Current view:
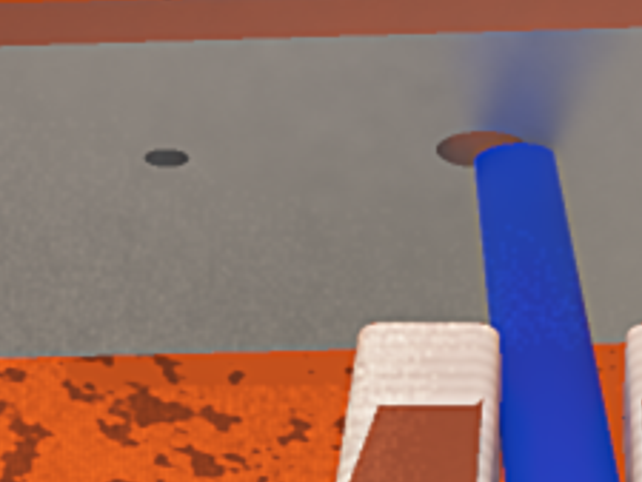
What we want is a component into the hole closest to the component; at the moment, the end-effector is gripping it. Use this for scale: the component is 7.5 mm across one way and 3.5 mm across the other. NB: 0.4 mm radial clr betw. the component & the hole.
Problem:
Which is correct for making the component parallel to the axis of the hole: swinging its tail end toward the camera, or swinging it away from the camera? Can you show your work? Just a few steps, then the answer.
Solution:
Tip at (514, 158)
30 mm back along its center line: (546, 374)
If it were straight, that would be at (503, 427)
The difference has a component of 48.0 px toward the camera
At about 8.8 px/mm, that's 48.0 / 8.8 = 5.5 mm
Its tail end leans asin(5.5 / 30) = 11° that way, so its tip points away from the camera
Final answer: away
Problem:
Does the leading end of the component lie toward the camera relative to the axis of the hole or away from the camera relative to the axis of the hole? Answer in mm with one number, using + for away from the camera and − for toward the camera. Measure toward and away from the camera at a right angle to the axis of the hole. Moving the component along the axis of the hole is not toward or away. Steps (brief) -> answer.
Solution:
Tip at (514, 158), hole at (481, 149)
Gap along the axis ≈ 0.6 mm
Pushed straight in, it lands at (514, 153)
Its miss has a component of 2.7 px away from the camera
Scale that way ≈ 8.19 px/mm
Offset = 2.7 / 8.19 = 0.3 mm
Final answer: 0.3
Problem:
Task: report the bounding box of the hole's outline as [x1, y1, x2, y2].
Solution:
[436, 131, 527, 167]
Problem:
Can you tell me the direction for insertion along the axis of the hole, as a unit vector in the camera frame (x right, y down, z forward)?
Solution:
[0.00, -0.60, 0.80]
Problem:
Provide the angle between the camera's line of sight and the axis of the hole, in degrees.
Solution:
41
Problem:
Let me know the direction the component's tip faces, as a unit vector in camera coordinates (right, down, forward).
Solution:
[-0.11, -0.45, 0.89]
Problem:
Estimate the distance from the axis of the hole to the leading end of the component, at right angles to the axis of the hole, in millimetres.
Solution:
3.0
